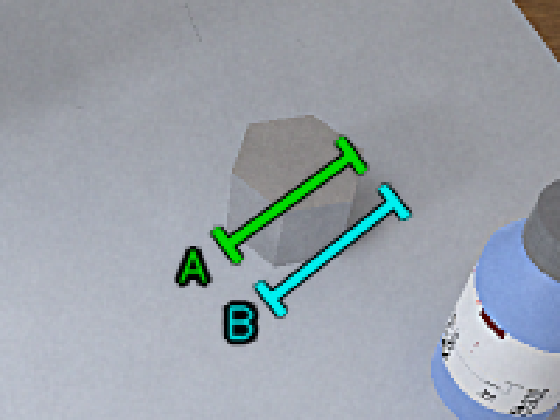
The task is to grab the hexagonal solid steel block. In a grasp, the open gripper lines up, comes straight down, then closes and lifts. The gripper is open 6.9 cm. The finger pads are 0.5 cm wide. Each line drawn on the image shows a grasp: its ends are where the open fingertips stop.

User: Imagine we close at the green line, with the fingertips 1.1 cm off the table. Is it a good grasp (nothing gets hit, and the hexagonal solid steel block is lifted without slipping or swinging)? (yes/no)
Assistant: yes
